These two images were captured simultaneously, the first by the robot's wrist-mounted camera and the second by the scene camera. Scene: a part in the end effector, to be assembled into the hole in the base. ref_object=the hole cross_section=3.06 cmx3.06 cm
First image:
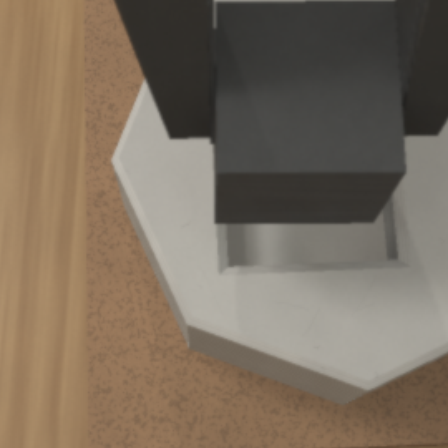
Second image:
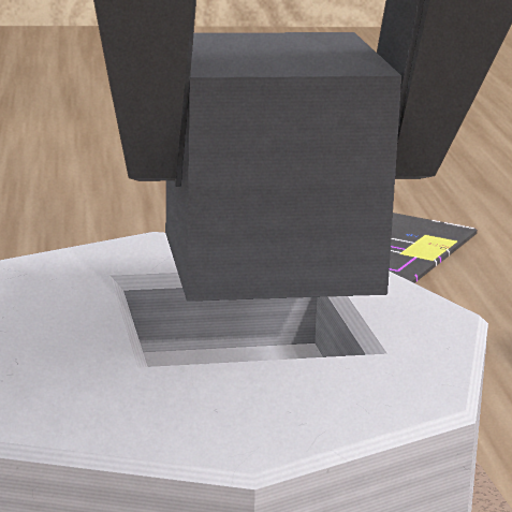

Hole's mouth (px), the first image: [308, 178]
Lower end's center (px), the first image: [291, 148]
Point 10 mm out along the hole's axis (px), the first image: [313, 162]
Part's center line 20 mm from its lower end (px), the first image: [302, 108]
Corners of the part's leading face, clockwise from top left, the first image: [213, 76], [365, 75], [373, 223], [214, 224]
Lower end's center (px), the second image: [270, 262]
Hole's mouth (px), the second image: [240, 312]
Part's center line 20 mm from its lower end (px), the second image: [275, 125]
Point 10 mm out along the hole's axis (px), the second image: [242, 247]
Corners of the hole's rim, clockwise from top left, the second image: [123, 279], [318, 270], [371, 349], [149, 361]
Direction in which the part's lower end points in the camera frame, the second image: [-0.03, 0.94, 0.34]
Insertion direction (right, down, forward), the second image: [-0.03, 0.94, 0.34]
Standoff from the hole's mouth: 8.7 mm
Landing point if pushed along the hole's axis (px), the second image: [268, 319]
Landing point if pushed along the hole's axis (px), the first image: [287, 163]

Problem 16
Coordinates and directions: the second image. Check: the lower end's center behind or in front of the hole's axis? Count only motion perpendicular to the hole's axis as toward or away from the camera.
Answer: In front

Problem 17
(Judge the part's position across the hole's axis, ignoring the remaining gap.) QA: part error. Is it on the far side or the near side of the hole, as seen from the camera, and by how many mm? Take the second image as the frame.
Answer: Near side, 2.3 mm

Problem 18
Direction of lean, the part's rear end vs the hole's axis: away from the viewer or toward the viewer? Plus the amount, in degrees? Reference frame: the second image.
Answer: 0.0°

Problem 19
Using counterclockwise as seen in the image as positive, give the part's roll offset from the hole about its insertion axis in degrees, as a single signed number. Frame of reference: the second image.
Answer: -2.3

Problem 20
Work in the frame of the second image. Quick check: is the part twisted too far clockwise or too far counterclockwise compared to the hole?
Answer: clockwise
